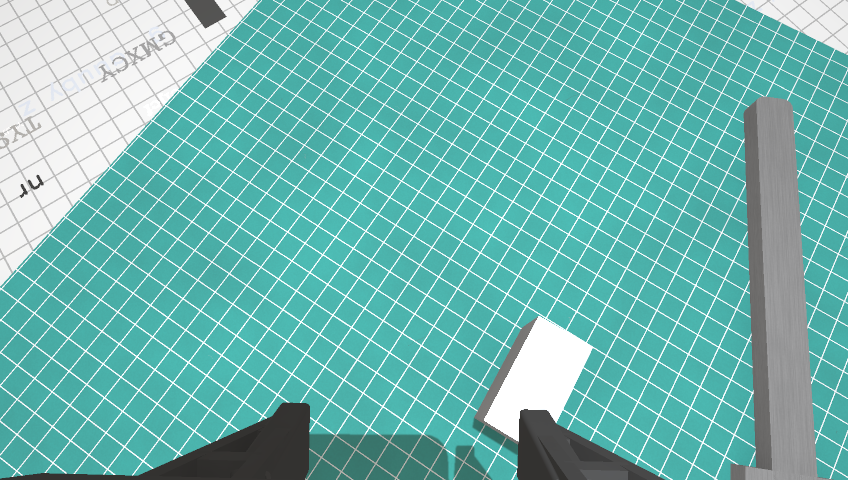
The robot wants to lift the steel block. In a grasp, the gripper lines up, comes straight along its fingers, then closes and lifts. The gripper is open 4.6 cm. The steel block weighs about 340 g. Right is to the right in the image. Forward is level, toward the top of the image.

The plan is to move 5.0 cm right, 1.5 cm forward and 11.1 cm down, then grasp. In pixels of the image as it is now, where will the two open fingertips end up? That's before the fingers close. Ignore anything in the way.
(476, 382) and (582, 385)

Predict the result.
It's held firmly, and lifts cleanly.
